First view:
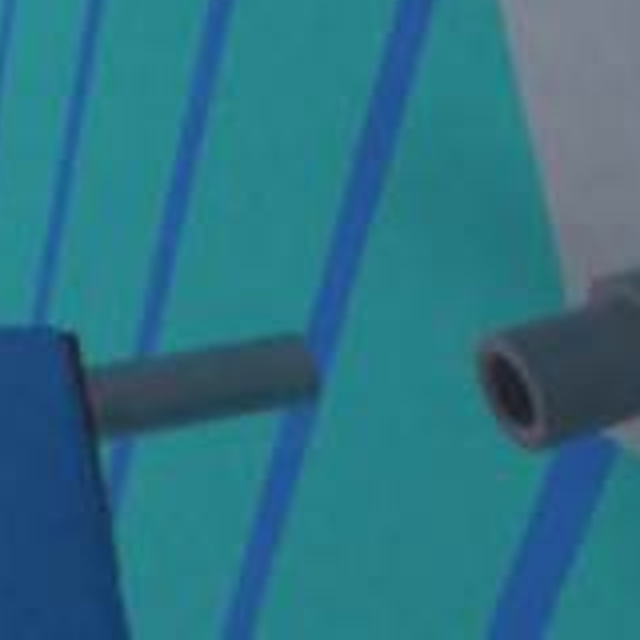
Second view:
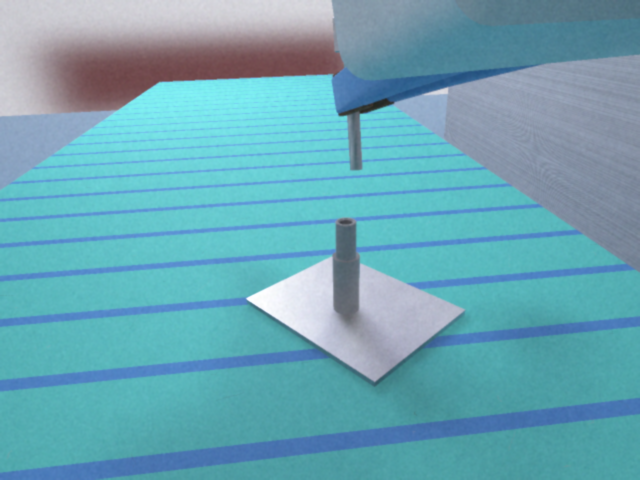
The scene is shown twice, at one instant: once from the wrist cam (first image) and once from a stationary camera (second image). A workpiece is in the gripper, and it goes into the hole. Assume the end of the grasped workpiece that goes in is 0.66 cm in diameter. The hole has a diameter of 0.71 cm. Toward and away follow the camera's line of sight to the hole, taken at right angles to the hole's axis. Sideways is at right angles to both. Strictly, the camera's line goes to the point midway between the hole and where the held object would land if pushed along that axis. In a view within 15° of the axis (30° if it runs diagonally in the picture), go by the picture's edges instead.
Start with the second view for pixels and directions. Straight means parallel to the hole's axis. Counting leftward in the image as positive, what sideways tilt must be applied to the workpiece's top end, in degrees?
-3.3°
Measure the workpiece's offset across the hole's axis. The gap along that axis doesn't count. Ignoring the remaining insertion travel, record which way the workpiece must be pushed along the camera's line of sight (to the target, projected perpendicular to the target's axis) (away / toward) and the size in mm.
Toward, 6 mm
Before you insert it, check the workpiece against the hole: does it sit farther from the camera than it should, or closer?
Farther
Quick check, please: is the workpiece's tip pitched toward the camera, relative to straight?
Yes
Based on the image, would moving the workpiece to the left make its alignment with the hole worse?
No
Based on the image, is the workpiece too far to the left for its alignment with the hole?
No
